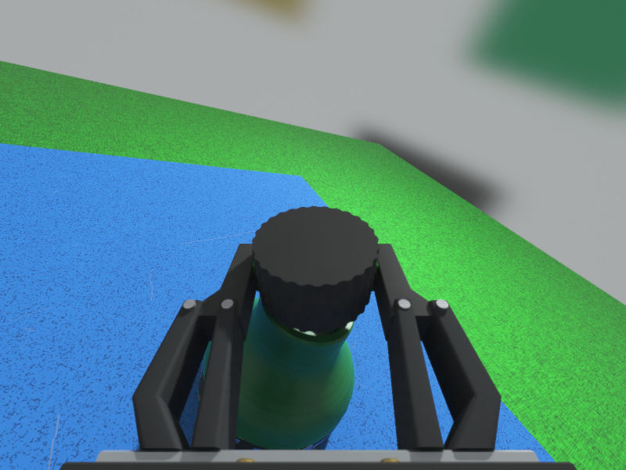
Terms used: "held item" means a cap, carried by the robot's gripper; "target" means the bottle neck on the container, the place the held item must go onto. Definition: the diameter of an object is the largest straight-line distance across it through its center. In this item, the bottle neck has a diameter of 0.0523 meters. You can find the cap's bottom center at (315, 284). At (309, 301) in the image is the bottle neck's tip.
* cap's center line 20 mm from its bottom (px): (315, 255)
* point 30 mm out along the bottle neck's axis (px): (329, 258)
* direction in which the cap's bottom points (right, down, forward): [0.00, 0.80, 0.61]
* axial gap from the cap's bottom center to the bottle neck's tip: 1.09 cm
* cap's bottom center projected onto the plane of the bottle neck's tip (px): (308, 298)

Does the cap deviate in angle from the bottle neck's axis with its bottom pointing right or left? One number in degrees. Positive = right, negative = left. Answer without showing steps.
16

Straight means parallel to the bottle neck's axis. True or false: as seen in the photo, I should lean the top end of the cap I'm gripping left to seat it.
False

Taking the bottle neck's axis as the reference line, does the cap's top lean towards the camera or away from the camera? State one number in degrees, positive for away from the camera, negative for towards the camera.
-10

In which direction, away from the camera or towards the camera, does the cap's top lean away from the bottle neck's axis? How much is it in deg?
10° towards
